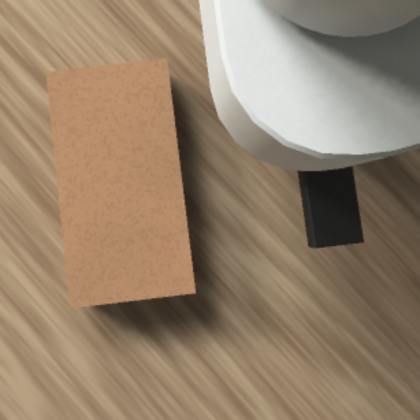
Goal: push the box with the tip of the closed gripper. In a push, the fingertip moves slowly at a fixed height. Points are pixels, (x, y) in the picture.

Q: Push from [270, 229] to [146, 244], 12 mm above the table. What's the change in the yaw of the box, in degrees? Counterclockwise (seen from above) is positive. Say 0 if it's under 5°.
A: -22
